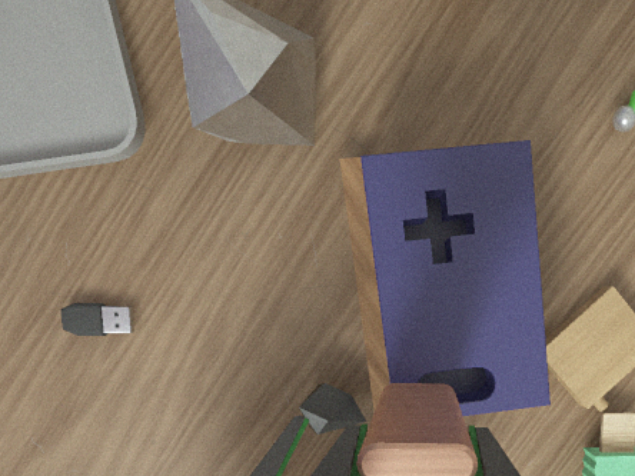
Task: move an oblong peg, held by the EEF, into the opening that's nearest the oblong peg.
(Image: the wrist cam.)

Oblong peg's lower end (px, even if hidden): (418, 396)
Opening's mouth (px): (456, 386)
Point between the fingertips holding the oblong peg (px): (417, 436)
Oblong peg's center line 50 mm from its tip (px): (418, 423)
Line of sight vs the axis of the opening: 11 degrees
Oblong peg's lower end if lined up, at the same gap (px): (458, 390)
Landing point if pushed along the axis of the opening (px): (417, 392)

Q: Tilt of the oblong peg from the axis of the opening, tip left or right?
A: Right

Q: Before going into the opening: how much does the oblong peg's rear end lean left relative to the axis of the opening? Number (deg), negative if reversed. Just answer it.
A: +4

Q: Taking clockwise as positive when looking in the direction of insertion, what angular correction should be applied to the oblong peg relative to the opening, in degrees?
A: -8°

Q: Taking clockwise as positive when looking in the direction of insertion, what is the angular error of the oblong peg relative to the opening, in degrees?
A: 8°

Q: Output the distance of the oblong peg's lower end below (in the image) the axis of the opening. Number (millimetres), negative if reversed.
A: +2

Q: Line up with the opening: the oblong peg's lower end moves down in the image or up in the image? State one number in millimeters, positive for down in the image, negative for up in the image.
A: -2
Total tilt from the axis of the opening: 4 degrees
